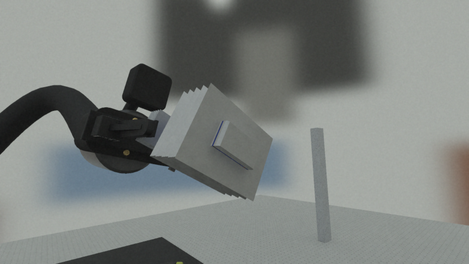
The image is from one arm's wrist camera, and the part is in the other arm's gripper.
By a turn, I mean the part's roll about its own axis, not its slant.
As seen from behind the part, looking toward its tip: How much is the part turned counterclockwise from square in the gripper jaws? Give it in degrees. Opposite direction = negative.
15
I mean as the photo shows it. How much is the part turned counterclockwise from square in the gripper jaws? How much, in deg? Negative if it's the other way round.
-15
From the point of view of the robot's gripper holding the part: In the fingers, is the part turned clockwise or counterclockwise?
Counterclockwise
